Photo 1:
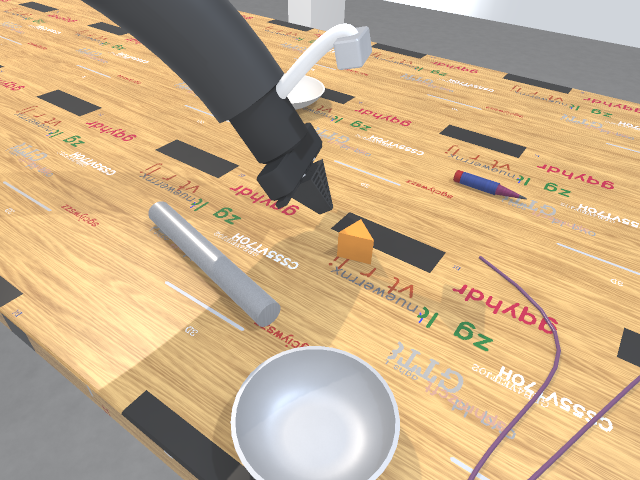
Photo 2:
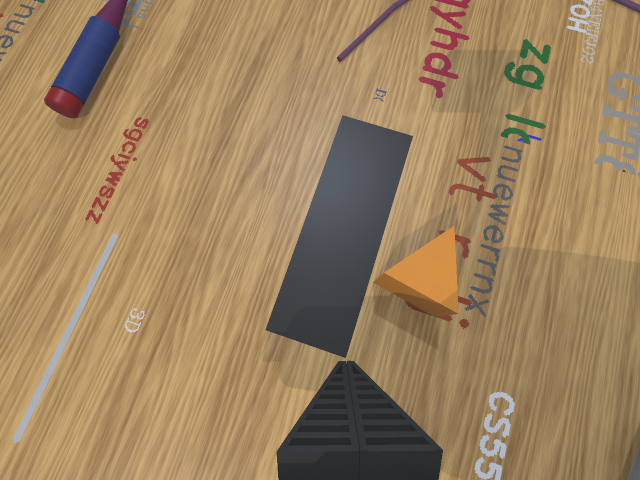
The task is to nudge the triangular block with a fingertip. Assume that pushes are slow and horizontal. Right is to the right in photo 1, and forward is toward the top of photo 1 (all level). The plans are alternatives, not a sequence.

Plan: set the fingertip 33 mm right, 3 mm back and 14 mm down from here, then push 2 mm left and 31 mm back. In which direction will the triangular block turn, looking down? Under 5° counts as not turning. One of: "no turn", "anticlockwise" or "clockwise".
clockwise

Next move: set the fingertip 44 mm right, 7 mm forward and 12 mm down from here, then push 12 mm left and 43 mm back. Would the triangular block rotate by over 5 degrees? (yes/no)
no

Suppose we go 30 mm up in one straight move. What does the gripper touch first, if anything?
Nothing

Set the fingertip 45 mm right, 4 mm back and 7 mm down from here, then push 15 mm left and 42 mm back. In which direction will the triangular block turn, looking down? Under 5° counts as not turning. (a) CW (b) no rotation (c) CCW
c

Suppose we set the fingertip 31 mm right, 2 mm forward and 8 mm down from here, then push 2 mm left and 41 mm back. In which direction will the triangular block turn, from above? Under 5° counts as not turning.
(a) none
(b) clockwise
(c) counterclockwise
b
